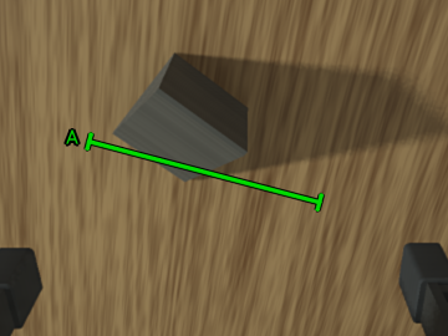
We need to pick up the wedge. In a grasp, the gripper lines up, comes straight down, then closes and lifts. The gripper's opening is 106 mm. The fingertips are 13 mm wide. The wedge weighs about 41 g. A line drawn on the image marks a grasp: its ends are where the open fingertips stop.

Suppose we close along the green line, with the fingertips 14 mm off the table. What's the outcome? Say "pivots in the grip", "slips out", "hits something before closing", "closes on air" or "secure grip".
slips out
